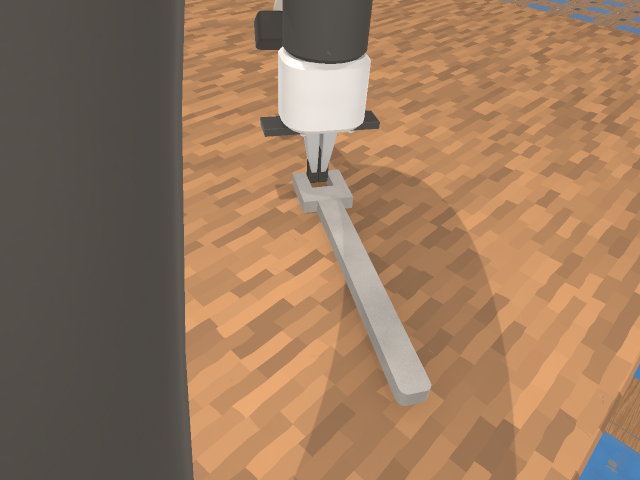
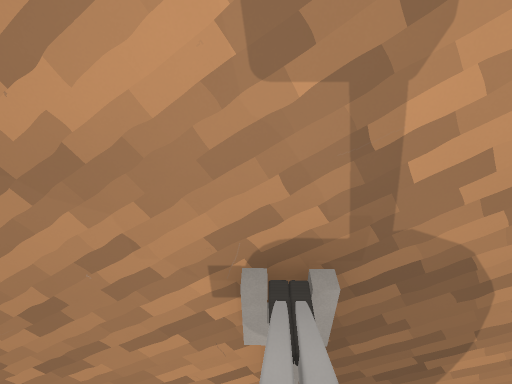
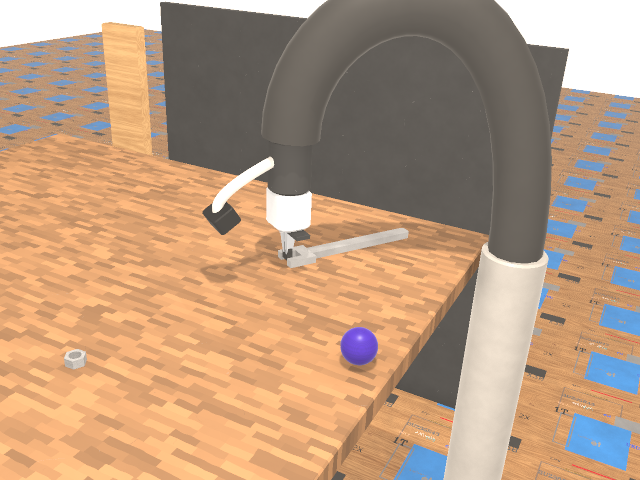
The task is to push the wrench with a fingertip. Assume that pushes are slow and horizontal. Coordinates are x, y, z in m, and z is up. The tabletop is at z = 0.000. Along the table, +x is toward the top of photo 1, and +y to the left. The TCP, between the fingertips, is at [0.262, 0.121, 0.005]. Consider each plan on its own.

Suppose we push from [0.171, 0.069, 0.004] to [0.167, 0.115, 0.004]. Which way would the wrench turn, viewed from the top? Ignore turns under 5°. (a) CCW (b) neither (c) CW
c

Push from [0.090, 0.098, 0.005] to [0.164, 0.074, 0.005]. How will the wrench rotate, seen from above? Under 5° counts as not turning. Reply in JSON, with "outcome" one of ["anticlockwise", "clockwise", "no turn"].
{"outcome": "anticlockwise"}

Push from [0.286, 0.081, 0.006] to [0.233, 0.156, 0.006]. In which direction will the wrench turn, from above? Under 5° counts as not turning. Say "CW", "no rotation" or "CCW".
CCW

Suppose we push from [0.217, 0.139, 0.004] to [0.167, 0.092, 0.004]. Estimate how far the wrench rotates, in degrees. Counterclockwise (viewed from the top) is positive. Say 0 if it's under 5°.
0

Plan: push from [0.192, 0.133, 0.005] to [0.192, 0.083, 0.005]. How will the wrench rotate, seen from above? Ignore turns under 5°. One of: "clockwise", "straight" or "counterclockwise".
clockwise

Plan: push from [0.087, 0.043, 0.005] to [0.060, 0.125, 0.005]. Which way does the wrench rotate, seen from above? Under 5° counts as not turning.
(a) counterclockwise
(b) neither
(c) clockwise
c

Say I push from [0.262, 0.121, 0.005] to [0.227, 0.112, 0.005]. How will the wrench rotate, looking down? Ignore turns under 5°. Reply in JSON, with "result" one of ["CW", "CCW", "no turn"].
{"result": "no turn"}

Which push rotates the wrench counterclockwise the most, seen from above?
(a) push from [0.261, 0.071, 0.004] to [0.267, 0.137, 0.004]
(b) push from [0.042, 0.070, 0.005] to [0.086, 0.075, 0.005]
(a)
